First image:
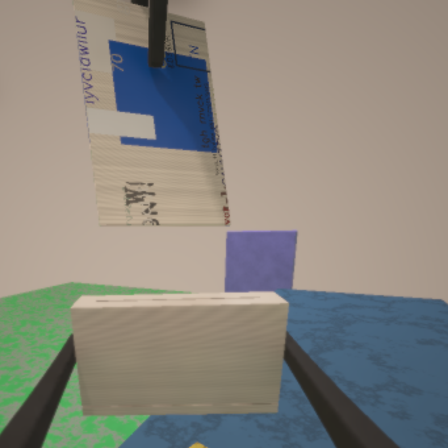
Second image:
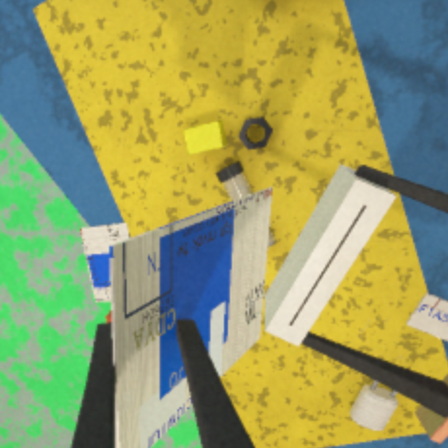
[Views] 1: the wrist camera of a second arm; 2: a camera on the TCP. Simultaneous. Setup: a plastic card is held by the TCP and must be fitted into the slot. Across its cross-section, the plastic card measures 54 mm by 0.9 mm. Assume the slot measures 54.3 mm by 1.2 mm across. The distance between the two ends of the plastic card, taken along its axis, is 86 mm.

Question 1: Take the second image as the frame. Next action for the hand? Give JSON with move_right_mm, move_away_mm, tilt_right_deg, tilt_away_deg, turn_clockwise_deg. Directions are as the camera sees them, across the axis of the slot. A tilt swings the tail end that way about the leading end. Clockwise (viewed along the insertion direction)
{"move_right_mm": 20.1, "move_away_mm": 13.2, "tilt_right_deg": 19, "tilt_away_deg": 7, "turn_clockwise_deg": 23}

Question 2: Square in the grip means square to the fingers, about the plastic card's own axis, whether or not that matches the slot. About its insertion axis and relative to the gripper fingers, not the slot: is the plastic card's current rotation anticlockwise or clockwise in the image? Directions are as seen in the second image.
clockwise

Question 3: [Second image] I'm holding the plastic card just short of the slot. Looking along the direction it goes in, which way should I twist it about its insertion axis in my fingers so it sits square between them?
Counterclockwise
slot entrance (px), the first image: x=177, y=299
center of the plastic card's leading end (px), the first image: x=170, y=225
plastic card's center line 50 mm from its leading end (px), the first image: x=154, y=97
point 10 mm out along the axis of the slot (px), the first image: x=177, y=269
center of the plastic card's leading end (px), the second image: x=264, y=266
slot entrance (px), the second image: x=325, y=269
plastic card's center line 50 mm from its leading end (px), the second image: x=196, y=314
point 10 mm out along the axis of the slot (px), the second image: x=328, y=278
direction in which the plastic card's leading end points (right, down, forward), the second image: [0.58, -0.29, 0.76]
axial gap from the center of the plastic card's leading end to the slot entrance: 22.4 mm
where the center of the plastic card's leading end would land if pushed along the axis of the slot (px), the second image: x=264, y=247
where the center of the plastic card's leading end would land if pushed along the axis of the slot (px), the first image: x=171, y=283
